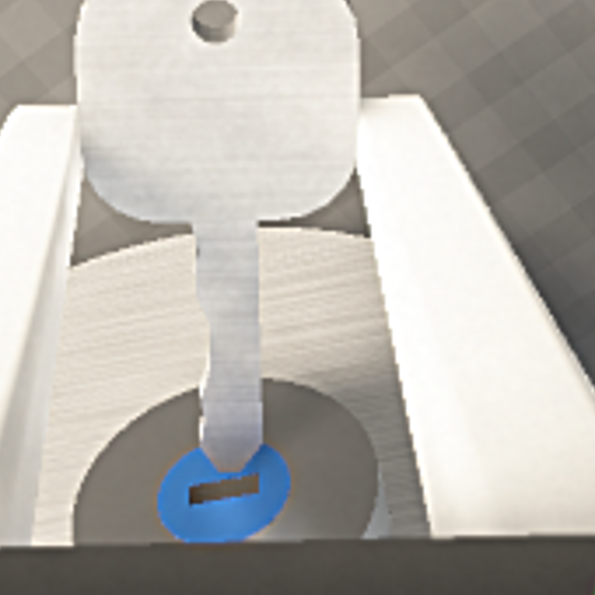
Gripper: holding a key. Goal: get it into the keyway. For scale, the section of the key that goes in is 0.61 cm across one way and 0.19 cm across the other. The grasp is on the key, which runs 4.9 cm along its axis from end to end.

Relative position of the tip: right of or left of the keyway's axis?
Right
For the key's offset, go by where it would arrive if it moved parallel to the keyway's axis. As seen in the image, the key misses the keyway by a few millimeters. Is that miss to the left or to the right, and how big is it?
To the right, 1 mm
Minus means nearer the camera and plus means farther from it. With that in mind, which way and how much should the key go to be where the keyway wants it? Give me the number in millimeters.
-2 mm
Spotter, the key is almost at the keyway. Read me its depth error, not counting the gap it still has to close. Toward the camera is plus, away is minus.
-2 mm
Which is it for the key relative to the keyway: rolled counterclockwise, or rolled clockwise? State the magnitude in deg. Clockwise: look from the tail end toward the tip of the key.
0°
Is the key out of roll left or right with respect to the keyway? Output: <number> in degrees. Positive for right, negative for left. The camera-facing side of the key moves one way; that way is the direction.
0
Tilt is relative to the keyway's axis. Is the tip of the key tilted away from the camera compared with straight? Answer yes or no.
yes
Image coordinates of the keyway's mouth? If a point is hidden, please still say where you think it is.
(223, 489)
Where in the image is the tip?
(229, 464)
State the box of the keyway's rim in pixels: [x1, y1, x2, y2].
[188, 473, 259, 506]
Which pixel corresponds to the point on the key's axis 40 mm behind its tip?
(216, 62)
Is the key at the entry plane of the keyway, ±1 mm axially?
Yes
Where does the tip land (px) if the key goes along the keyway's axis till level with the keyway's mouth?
(229, 467)
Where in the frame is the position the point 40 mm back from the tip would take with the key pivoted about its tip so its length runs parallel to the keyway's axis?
(128, 71)
